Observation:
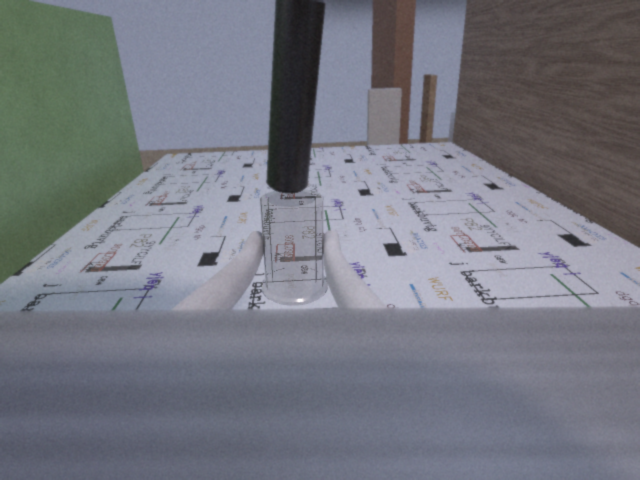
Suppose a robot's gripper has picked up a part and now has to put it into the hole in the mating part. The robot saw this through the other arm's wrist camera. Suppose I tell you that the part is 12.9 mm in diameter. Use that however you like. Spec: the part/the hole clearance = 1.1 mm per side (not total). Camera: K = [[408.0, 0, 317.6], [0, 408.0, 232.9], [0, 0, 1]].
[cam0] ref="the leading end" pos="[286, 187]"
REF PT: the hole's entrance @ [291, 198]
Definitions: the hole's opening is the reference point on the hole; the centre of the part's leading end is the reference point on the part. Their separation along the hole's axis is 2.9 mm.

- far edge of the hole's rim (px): [291, 190]
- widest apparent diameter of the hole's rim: 48 px
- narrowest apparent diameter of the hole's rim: 16 px
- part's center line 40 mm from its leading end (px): [297, 46]
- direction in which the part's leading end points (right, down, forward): [-0.10, 0.89, 0.44]
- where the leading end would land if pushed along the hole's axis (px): [287, 196]
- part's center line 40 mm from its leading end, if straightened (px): [281, 45]

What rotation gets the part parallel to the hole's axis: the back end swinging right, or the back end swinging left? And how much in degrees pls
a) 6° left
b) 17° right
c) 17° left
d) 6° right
a

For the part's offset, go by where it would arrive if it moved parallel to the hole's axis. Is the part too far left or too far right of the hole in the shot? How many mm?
Left, 1.4 mm

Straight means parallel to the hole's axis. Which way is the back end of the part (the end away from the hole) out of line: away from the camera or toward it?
Toward it
